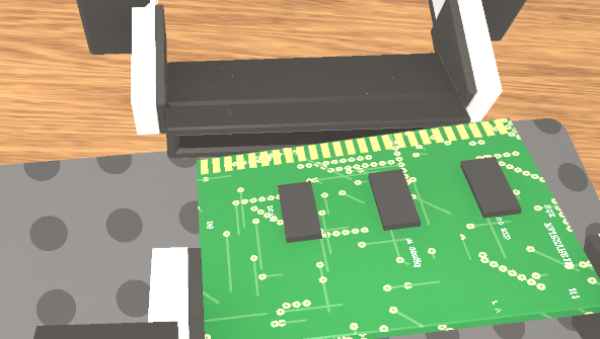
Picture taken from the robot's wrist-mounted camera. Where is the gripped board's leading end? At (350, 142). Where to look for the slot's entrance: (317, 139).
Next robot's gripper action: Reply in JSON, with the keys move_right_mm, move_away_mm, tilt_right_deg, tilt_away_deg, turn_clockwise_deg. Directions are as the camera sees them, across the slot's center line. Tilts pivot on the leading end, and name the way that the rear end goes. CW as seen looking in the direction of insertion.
{"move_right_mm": -5.4, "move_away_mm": 11.2, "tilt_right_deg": 0, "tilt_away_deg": 0, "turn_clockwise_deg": 8}
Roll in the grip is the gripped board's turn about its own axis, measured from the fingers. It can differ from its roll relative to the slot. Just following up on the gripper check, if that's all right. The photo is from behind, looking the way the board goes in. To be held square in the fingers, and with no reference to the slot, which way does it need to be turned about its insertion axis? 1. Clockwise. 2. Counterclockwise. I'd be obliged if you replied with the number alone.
1
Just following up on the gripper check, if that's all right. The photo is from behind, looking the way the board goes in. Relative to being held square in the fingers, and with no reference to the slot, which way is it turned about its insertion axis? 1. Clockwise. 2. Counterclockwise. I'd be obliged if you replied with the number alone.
2
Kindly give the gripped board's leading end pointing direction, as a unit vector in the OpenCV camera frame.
[-0.01, -0.58, 0.81]
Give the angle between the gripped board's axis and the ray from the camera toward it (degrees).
40.9°
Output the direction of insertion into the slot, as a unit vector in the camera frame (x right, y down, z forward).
[-0.01, -0.58, 0.81]
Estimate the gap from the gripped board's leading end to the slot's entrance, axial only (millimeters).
15.7 mm
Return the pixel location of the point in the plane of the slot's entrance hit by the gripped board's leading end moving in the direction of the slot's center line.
(334, 87)
